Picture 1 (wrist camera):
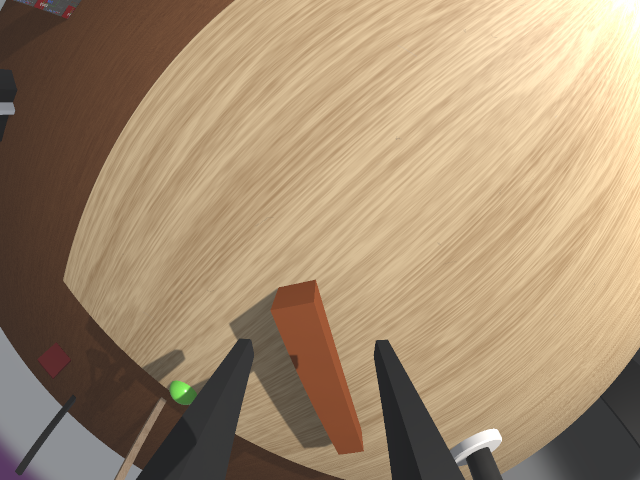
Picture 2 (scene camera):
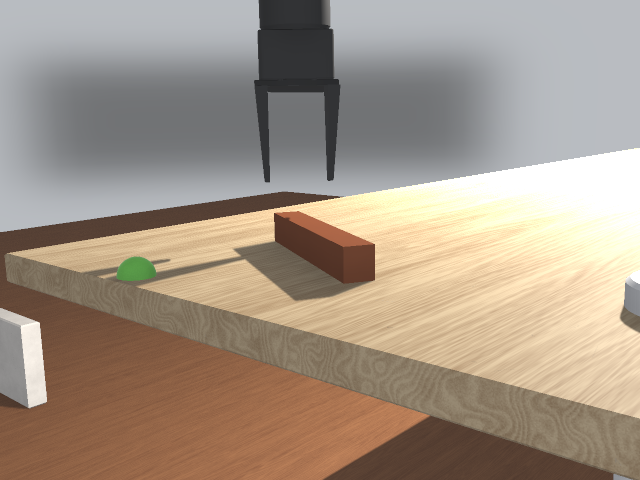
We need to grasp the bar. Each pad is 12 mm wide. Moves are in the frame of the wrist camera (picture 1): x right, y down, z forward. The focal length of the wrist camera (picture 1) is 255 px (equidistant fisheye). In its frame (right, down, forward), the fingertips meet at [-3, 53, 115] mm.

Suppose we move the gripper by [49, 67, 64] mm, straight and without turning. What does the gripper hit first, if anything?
The bar

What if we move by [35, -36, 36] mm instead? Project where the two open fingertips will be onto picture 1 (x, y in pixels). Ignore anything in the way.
[323, 268] and [418, 266]

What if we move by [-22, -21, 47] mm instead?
[237, 287] and [327, 288]

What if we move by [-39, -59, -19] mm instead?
[157, 226] and [287, 222]

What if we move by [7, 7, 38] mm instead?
[279, 333] and [373, 332]

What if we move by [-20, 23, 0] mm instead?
[220, 380] and [332, 387]

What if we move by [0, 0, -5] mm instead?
[249, 351] and [376, 352]

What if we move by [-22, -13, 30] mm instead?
[229, 305] and [327, 308]
